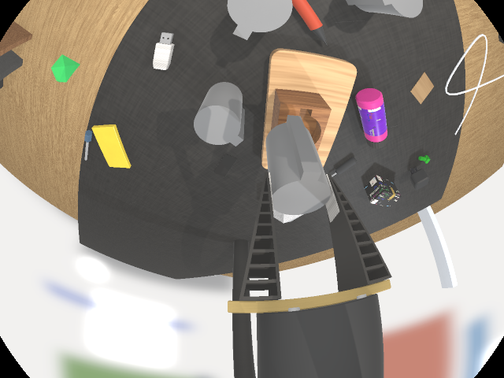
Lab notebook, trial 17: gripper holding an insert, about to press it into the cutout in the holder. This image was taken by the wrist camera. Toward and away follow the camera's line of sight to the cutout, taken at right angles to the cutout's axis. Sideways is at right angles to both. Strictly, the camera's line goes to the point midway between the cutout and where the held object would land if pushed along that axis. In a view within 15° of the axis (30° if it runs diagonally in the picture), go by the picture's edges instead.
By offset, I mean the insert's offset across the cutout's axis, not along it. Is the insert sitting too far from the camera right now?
No
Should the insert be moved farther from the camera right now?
Yes
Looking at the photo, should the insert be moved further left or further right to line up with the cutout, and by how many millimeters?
Further right, 13.2 mm
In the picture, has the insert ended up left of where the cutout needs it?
Yes
